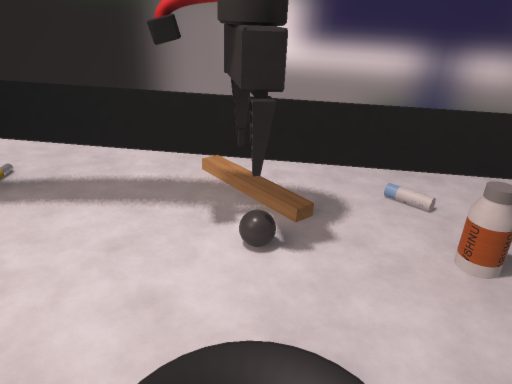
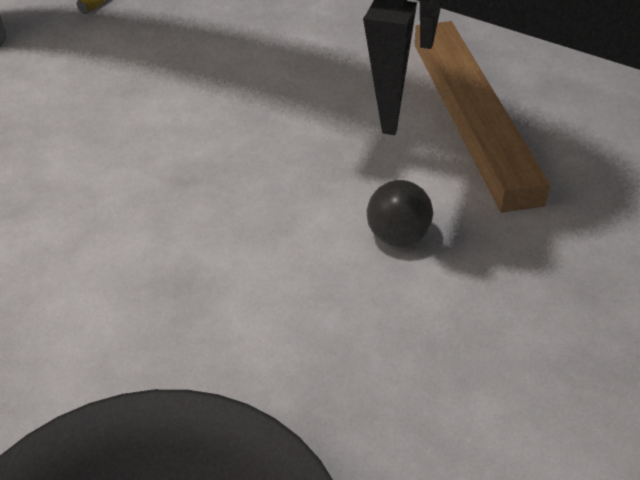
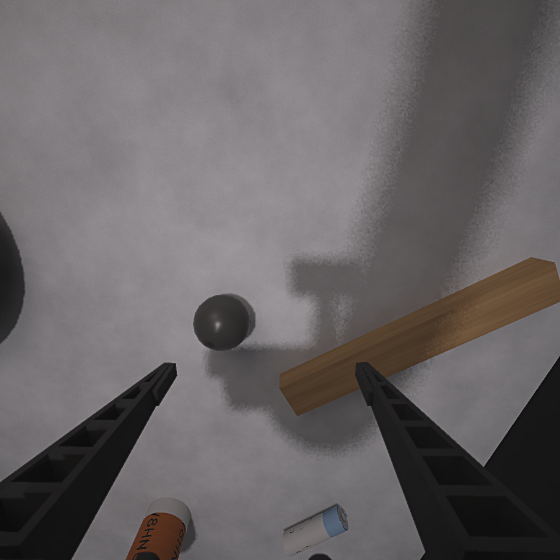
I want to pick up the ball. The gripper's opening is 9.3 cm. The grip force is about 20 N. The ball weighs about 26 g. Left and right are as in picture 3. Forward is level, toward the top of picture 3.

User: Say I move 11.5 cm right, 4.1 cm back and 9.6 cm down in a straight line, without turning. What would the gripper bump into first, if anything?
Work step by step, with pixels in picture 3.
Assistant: Path of the gripper's tip: (265, 368) to (402, 346)
Height above the table: 9.4 cm to -0.2 cm
After 12.1 cm, a finger hits the wooden bar at (444, 346).
Answer: The wooden bar
